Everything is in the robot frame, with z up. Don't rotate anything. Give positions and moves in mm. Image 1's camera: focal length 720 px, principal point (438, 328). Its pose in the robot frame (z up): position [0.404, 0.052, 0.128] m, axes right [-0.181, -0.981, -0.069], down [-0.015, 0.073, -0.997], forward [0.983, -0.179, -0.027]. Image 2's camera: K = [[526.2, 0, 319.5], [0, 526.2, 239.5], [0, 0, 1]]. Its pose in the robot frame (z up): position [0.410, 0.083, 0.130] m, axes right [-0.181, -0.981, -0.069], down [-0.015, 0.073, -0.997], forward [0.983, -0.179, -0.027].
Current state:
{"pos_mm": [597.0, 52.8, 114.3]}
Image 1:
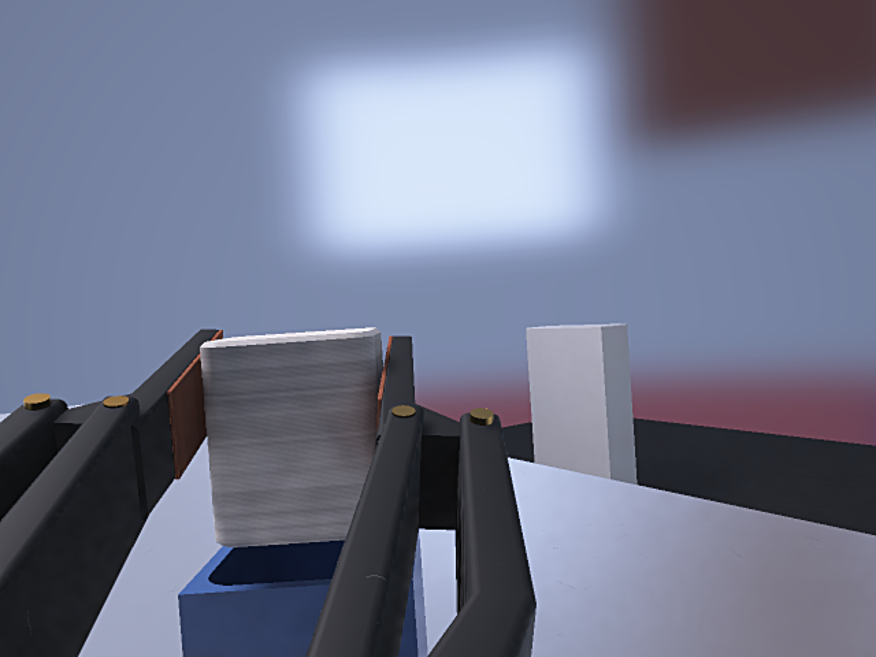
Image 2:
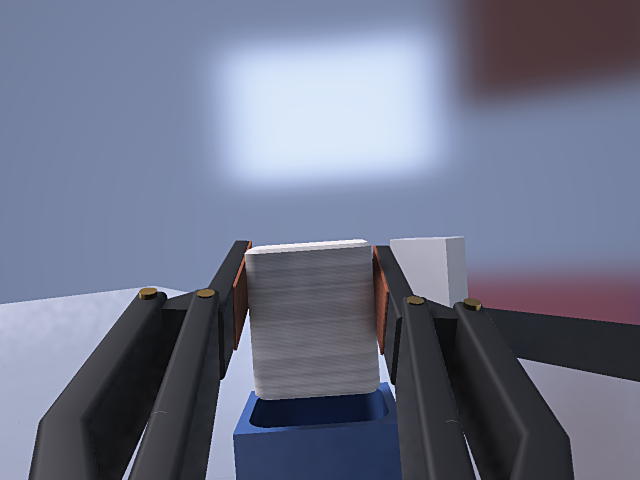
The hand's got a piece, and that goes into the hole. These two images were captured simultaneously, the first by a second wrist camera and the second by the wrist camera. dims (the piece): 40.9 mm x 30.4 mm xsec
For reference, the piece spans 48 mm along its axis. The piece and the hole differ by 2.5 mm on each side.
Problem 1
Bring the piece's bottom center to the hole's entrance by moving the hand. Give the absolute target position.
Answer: [598.1, 52.8, 106.2]
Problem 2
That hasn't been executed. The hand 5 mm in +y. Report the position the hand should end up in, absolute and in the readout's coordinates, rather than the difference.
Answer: [597.0, 57.8, 114.3]
